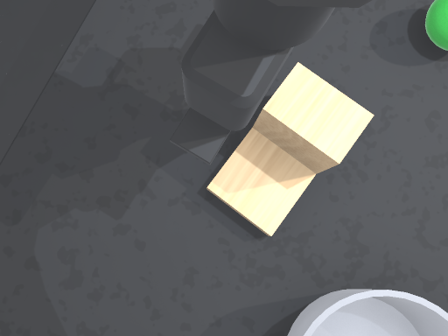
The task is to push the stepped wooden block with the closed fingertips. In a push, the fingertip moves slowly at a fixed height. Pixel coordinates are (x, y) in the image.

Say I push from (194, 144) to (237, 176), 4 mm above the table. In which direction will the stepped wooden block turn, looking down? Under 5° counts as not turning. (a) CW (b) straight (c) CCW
c
